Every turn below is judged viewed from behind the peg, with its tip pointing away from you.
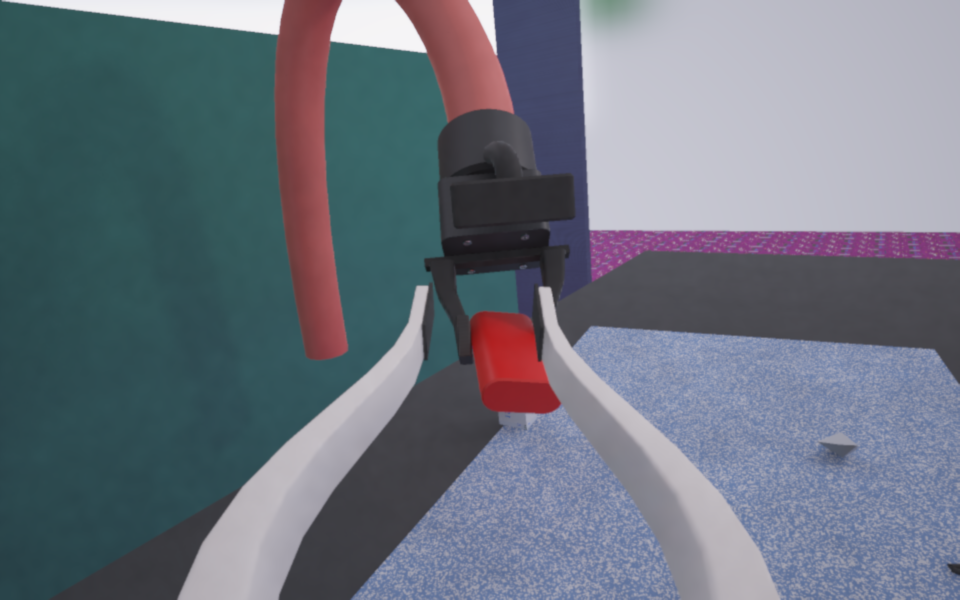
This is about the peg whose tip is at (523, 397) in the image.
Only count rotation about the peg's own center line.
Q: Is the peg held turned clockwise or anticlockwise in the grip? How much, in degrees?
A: Anticlockwise, 12°
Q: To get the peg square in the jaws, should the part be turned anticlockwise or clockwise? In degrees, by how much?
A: Clockwise, 12°
